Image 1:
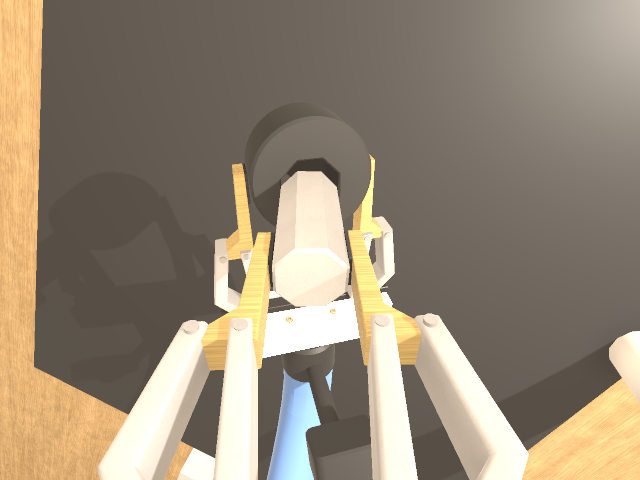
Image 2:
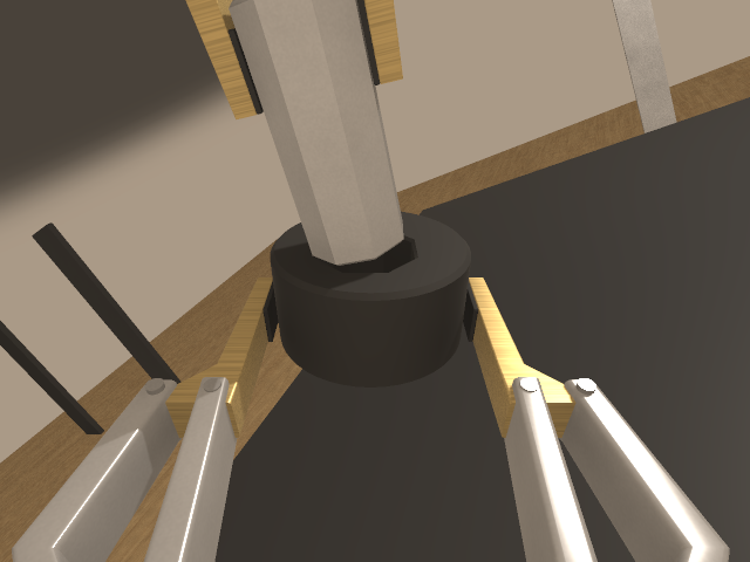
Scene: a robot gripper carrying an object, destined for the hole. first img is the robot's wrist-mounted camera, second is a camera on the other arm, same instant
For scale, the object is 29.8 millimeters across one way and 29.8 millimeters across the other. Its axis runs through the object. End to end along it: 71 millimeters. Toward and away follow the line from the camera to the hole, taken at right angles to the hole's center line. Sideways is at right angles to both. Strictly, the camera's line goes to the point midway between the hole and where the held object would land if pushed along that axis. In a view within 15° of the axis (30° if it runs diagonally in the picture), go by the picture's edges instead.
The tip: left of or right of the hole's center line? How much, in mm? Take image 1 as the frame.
3.0 mm left
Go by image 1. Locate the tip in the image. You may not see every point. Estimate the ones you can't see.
[308, 195]
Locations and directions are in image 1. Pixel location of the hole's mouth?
[310, 188]
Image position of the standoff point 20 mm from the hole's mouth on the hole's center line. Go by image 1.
[320, 204]
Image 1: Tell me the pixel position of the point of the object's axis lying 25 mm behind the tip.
[309, 219]
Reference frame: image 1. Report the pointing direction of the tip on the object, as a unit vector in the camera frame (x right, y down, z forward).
[-0.03, -0.58, 0.82]
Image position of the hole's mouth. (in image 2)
[365, 248]
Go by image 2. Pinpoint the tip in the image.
[359, 241]
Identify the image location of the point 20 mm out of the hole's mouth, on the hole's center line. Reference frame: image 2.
[365, 191]
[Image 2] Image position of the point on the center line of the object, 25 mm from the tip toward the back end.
[340, 169]
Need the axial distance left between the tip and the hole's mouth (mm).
3.6
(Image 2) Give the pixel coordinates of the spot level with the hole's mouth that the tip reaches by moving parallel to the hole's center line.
[359, 251]
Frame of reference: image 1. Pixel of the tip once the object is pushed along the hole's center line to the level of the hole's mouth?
[307, 193]
